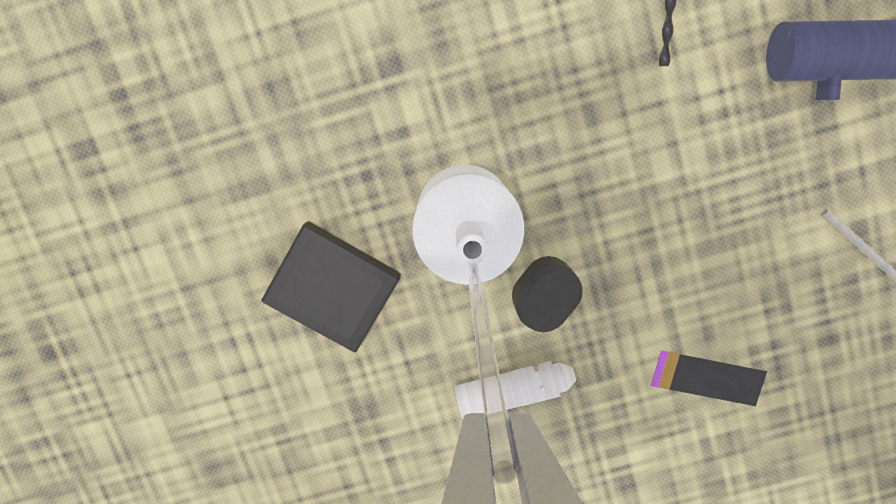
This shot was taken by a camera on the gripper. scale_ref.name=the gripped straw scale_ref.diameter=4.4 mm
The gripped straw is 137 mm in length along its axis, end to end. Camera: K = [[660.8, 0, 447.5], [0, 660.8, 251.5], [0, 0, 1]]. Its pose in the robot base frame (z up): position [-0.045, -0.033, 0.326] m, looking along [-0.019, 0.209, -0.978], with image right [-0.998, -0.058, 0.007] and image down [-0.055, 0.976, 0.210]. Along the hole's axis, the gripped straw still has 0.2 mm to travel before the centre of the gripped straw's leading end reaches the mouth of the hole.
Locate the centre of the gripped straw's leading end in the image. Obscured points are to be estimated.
(473, 268)
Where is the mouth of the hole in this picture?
(472, 249)
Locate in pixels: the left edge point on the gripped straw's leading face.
(467, 268)
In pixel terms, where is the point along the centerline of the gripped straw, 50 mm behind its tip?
(479, 310)
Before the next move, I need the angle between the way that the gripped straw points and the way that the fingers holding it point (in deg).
0°
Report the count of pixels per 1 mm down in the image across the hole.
2.7
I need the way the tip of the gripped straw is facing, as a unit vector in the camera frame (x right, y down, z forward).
[0.00, -0.22, 0.98]
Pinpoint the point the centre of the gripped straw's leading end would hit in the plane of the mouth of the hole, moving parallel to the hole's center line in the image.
(473, 268)
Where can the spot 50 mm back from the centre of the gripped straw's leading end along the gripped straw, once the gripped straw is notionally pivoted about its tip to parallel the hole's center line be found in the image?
(480, 308)
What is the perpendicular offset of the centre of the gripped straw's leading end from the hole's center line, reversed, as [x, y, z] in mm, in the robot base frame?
[0.7, -7.0, 0.0]
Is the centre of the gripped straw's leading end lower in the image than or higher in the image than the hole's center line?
Lower
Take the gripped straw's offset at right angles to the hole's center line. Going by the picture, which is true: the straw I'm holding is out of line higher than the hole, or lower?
lower
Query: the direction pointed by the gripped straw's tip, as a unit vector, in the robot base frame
[-0.01, -0.01, -1.00]
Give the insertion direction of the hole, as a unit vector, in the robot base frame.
[0.00, 0.00, -1.00]
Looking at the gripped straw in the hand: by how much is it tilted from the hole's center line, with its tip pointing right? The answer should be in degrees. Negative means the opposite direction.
0
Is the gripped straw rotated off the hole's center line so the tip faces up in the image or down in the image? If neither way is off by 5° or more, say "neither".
neither
